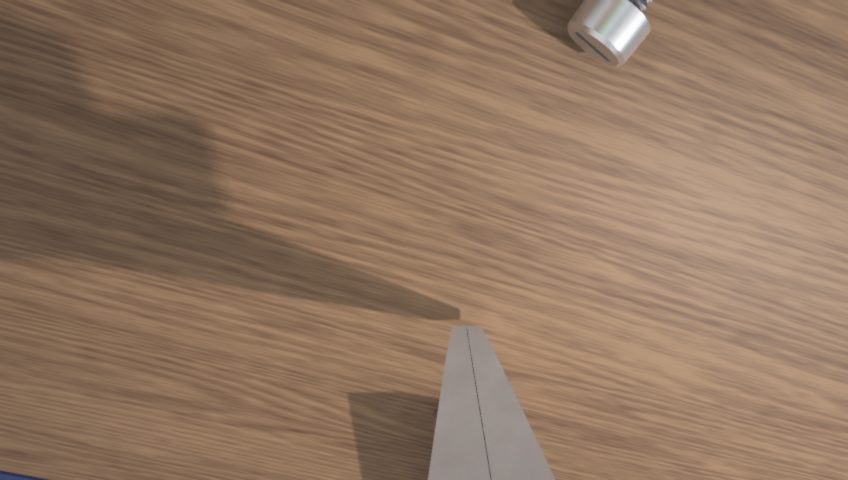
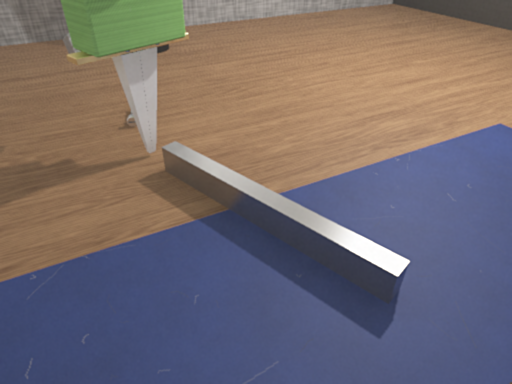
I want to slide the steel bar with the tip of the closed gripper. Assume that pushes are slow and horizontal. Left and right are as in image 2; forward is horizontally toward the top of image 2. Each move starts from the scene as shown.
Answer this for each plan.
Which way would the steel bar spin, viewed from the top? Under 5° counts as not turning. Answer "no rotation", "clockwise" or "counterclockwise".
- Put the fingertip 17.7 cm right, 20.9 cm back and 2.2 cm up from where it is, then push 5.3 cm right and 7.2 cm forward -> counterclockwise
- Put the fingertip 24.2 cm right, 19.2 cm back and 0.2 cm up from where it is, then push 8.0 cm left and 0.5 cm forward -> clockwise
